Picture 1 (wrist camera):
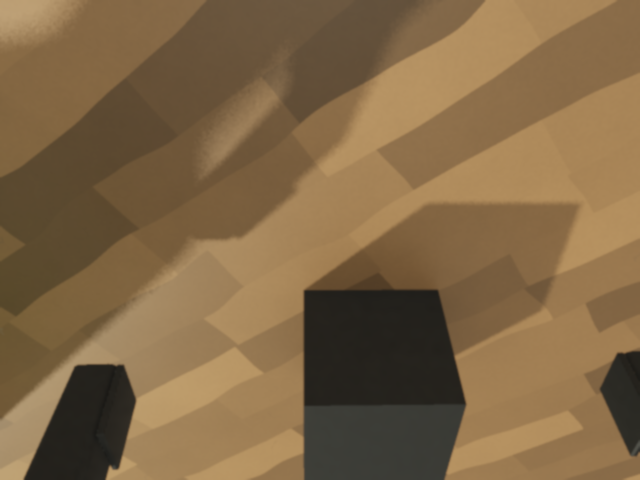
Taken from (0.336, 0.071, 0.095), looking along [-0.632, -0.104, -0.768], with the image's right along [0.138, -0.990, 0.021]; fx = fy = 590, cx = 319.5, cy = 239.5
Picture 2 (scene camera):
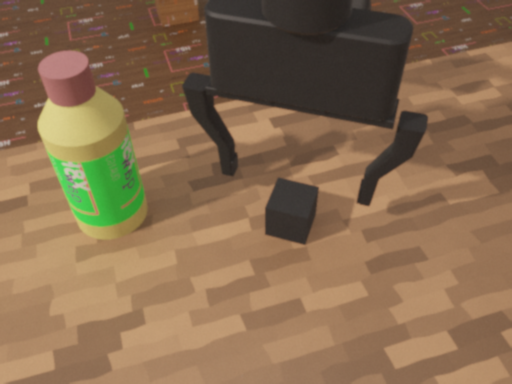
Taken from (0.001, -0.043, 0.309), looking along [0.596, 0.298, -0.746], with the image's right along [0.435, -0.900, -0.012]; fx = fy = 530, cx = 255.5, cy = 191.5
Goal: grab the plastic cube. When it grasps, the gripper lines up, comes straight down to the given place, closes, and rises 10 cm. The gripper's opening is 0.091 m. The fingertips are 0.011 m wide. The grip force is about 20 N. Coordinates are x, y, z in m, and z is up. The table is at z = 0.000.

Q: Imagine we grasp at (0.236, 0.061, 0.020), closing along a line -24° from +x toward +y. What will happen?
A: It slips out as the fingers close.
